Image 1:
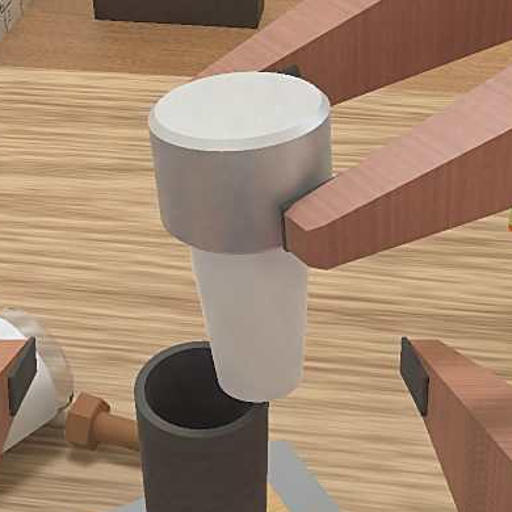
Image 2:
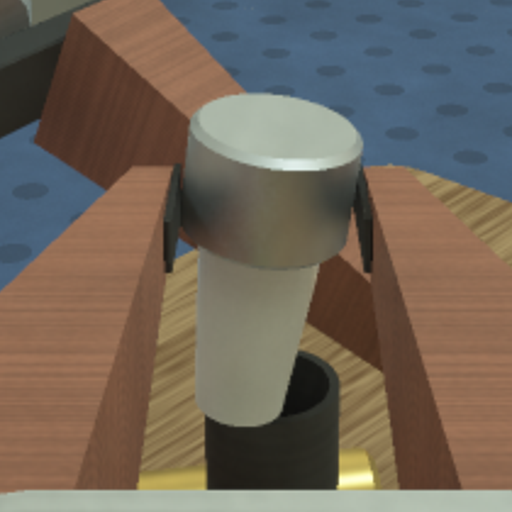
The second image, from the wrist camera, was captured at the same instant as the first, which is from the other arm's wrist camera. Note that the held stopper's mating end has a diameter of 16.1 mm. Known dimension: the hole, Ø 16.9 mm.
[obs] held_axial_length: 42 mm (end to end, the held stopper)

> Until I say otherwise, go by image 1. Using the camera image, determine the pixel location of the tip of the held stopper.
(260, 374)

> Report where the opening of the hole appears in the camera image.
(201, 386)

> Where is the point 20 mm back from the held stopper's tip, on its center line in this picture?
(250, 258)

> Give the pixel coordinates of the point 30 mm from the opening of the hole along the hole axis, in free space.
(194, 221)

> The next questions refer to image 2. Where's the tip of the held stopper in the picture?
(238, 400)

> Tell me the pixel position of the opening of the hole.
(271, 383)

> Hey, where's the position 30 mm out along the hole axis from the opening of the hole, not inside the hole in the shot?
(271, 198)

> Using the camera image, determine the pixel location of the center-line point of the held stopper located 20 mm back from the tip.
(256, 276)

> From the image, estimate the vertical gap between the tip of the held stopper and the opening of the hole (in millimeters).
2.1

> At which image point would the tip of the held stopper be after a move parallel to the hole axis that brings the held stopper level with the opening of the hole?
(238, 412)

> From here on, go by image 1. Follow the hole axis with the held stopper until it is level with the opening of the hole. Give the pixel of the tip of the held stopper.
(260, 385)

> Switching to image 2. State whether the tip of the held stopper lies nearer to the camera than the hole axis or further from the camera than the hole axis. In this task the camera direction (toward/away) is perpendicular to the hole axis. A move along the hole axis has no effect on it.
nearer

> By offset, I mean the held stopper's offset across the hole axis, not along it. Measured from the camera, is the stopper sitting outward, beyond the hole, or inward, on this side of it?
Inward

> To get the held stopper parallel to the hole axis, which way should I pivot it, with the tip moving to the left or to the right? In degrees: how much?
8 degrees right

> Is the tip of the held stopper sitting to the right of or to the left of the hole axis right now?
left

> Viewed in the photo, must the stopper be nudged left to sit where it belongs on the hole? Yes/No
No

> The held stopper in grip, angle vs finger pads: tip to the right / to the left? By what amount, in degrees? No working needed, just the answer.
7 degrees left
